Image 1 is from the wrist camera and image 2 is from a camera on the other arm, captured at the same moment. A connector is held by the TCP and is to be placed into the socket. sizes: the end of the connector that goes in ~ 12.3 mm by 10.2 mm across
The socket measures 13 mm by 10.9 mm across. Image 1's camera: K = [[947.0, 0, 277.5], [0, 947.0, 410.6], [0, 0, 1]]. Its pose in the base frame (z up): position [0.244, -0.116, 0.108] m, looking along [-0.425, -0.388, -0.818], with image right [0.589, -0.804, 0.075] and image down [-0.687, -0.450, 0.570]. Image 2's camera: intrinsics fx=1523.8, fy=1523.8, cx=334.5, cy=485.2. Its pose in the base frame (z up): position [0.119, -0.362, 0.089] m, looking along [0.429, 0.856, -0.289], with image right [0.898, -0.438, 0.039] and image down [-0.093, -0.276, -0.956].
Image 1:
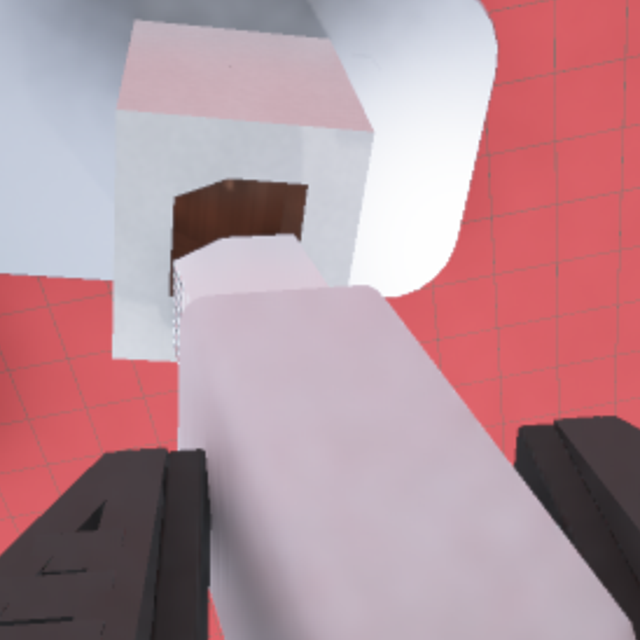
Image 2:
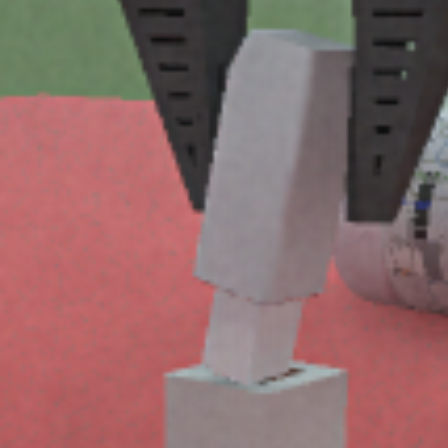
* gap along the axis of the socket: 1.2 mm
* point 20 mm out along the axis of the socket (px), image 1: [246, 379]
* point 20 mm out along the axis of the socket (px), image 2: [260, 250]
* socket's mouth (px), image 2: [257, 372]
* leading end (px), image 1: [230, 301]

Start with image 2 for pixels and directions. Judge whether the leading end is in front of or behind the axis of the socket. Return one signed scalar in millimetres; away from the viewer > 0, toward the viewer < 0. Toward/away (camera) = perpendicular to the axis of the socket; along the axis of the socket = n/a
-3.2

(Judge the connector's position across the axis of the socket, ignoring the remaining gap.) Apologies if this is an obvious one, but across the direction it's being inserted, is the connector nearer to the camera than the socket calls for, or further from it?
nearer
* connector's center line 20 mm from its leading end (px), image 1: [297, 437]
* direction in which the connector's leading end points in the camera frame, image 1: [-0.27, -0.57, 0.78]
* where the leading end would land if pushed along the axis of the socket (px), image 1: [230, 295]
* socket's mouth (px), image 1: [235, 252]
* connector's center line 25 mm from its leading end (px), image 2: [271, 219]
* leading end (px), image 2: [242, 369]

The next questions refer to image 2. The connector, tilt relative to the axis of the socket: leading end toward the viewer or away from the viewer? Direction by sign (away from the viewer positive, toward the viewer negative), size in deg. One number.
7.0

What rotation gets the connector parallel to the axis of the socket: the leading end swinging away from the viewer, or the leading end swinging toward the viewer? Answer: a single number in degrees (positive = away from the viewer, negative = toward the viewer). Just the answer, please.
-7.0

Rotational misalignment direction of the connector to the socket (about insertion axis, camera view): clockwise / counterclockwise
counterclockwise

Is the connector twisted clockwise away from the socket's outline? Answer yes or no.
No

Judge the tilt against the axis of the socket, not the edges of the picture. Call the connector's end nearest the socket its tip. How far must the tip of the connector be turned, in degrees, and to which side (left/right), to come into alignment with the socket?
9.3 degrees, right

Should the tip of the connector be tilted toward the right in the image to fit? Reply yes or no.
yes
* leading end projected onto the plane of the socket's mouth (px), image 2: [242, 376]

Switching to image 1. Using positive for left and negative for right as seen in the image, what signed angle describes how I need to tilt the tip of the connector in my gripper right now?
-11.5°
